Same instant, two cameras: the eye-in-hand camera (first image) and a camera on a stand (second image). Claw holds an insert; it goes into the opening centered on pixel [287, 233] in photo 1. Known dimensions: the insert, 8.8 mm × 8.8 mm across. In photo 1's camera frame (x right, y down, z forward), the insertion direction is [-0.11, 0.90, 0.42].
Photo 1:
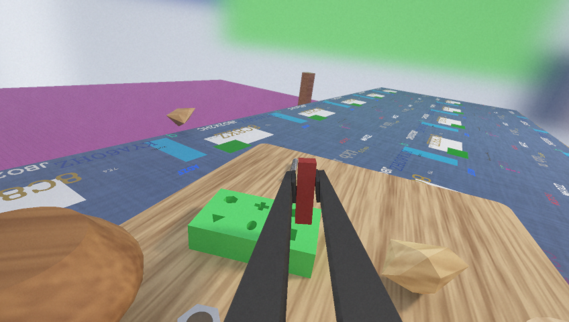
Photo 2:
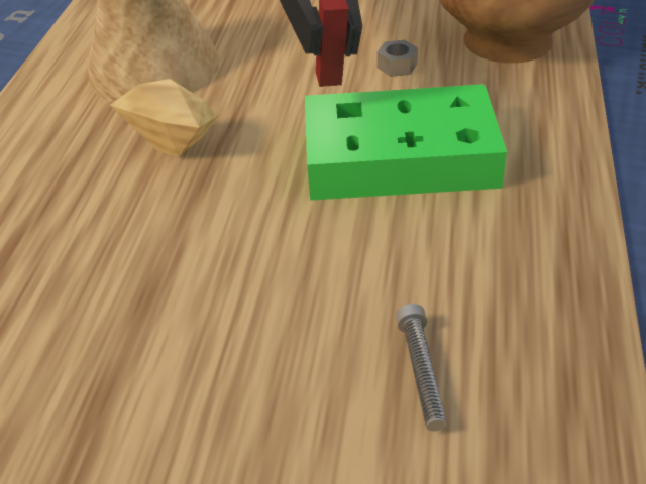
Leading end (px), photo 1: [303, 220]
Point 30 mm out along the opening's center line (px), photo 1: [294, 187]
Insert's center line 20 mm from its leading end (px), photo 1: [305, 185]
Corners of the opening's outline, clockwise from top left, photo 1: [280, 226], [297, 229], [294, 240], [277, 236]
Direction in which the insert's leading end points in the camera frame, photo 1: [-0.04, 0.95, 0.31]
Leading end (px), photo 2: [328, 78]
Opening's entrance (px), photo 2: [349, 110]
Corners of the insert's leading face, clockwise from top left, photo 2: [315, 72], [337, 70], [342, 85], [319, 86]
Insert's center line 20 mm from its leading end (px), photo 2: [331, 34]
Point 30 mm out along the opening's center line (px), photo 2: [347, 41]
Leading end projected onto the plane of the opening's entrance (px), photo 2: [330, 107]
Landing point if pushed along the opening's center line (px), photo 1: [299, 239]
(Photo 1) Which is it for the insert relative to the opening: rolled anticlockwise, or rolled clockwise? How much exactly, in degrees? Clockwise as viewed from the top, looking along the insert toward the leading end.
Anticlockwise, 8 deg
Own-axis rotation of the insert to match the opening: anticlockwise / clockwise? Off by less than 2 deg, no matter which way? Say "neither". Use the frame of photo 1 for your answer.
Clockwise
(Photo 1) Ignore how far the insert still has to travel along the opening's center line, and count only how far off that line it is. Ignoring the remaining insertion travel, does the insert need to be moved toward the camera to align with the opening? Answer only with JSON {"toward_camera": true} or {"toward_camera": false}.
{"toward_camera": false}
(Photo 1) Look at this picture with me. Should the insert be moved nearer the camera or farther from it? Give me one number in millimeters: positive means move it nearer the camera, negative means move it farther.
-3.2 mm
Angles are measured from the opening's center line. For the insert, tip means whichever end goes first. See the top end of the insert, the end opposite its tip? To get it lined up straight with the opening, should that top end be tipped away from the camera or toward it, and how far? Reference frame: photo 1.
Toward the camera, 6 degrees.
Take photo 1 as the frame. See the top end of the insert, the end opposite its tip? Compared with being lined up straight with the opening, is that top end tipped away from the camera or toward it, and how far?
Away from the camera, 6 degrees.
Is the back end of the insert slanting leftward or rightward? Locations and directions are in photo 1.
It slants leftward.
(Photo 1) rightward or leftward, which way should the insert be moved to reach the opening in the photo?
leftward
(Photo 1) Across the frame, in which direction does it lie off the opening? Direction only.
right
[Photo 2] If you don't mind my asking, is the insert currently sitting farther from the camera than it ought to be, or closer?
farther
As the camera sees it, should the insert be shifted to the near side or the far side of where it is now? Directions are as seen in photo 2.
the near side
